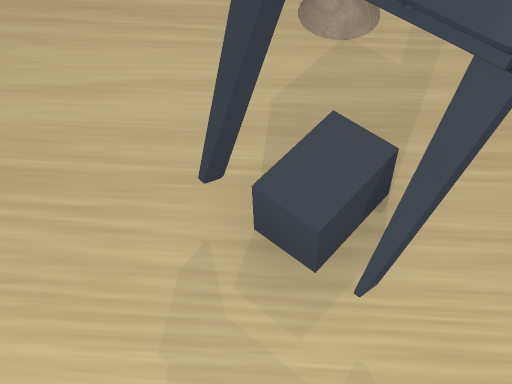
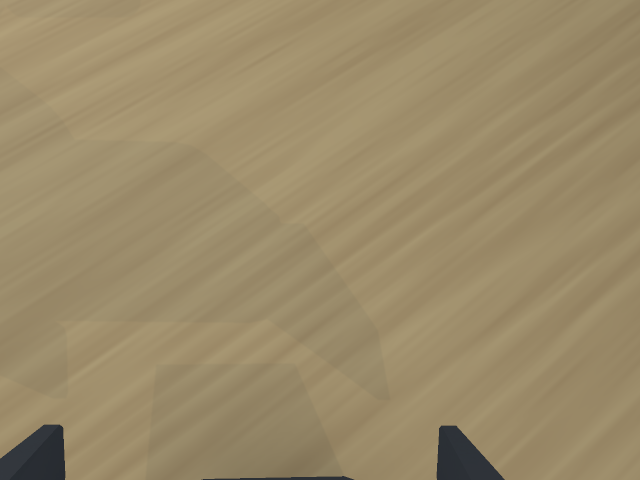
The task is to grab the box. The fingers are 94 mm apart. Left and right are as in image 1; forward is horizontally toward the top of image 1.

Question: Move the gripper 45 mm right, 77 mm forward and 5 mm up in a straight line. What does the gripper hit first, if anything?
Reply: Nothing
